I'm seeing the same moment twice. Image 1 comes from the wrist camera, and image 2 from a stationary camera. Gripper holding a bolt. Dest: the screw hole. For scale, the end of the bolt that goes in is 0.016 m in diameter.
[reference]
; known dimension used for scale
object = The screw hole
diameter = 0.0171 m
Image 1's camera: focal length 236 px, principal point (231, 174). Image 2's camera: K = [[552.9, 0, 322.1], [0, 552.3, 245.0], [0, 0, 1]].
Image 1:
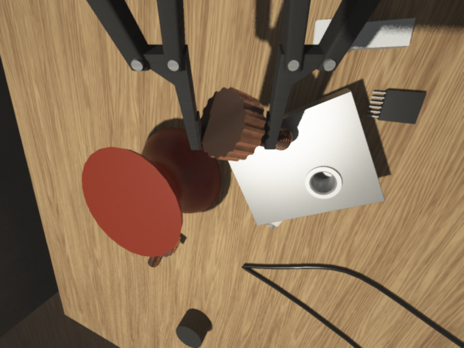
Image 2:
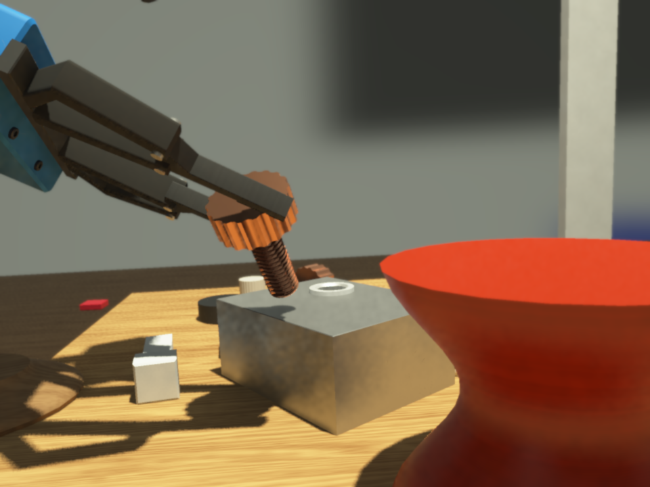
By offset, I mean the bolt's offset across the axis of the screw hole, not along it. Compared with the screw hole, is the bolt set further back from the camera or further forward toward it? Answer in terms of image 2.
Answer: Further forward
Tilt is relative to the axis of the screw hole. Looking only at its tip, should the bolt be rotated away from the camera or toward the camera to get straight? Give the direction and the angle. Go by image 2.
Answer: Toward the camera, 32°
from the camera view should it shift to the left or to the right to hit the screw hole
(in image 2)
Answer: to the right
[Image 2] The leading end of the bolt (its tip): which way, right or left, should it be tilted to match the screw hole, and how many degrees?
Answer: Left, 13°
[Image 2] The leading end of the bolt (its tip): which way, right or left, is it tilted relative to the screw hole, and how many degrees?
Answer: Right, 13°
